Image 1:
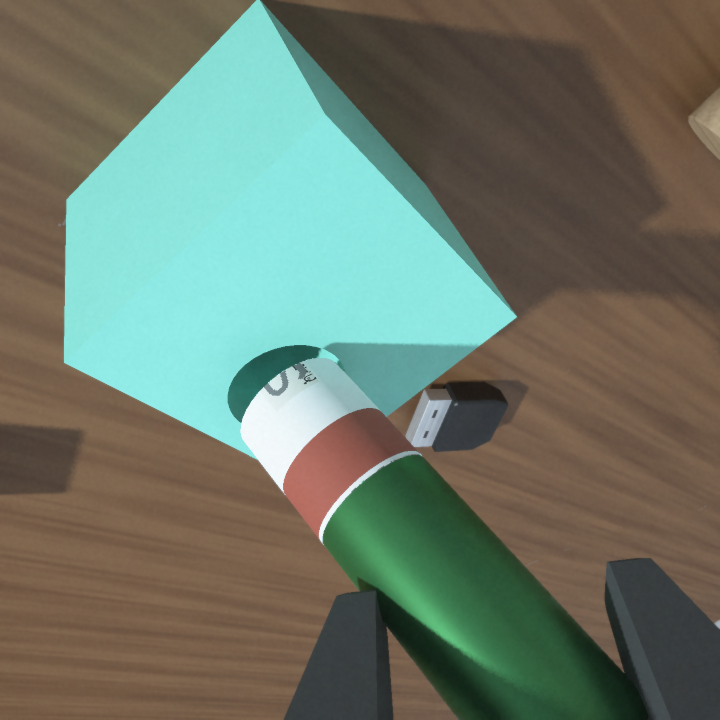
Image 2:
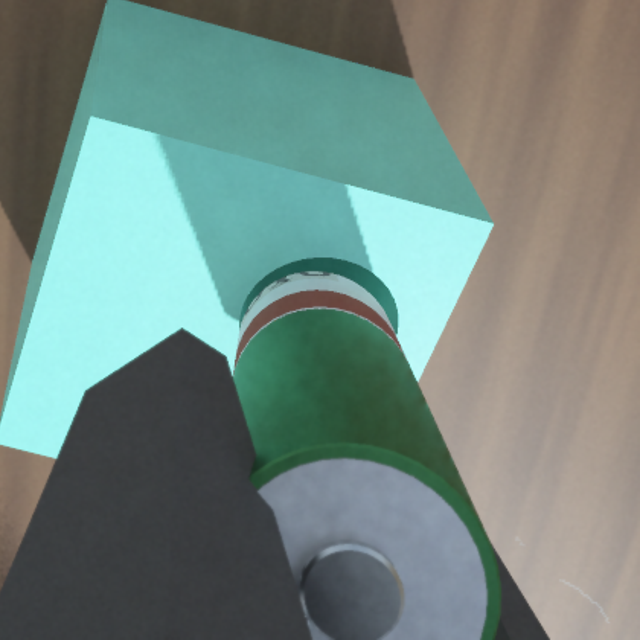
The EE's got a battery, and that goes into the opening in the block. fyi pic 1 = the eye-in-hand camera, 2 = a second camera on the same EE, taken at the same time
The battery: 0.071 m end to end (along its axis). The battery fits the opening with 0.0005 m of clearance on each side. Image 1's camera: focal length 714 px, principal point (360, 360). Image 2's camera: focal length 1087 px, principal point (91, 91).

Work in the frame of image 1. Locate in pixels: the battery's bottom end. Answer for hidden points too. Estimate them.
(291, 402)
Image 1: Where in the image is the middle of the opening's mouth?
(288, 391)
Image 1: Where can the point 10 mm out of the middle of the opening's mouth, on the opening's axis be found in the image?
(300, 431)
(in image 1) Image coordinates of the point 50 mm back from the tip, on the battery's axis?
(489, 636)
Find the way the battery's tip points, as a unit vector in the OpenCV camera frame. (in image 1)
[-0.61, -0.64, 0.48]
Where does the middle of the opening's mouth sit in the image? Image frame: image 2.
(318, 324)
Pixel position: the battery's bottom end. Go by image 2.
(315, 347)
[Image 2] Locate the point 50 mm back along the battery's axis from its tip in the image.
(335, 485)
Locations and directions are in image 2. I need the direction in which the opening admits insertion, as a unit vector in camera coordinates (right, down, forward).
[0.06, -0.39, 0.92]
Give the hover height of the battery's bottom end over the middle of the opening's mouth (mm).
4.0 mm
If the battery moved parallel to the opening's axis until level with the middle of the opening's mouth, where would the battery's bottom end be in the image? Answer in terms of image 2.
(312, 330)
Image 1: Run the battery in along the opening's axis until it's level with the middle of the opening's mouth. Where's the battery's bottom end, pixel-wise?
(286, 386)
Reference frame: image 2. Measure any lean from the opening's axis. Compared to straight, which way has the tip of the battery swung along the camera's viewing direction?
Away from the camera
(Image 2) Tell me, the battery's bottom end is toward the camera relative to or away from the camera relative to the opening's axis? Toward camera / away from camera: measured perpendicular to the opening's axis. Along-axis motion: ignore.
away
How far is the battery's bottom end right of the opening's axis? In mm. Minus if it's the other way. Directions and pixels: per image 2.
-1.0
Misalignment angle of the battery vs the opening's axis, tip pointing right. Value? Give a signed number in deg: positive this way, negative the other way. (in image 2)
+1
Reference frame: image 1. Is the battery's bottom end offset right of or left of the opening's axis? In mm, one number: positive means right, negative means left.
-0.1
